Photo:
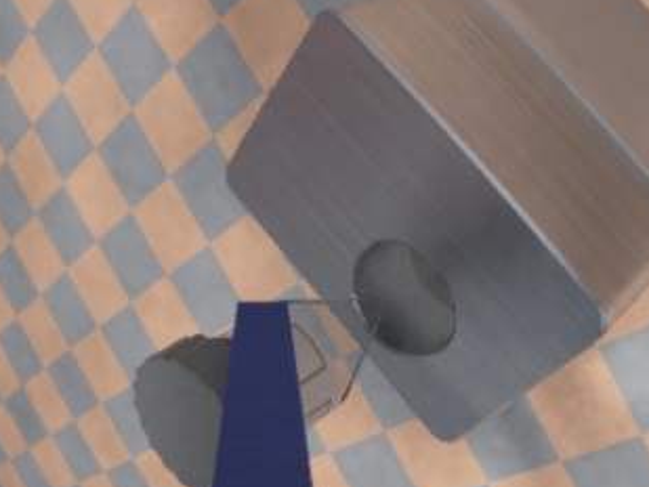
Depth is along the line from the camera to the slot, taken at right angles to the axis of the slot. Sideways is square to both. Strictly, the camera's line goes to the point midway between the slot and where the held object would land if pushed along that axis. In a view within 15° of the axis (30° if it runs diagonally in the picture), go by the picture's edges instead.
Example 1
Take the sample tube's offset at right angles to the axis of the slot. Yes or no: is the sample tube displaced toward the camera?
No
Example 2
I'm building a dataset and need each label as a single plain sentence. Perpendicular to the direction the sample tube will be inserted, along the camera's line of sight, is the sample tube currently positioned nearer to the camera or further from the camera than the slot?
It is positioned further from the camera.
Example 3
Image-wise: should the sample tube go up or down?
Down
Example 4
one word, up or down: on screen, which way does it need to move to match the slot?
down
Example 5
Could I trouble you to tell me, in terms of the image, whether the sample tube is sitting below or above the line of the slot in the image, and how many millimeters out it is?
Above, 2.0 mm
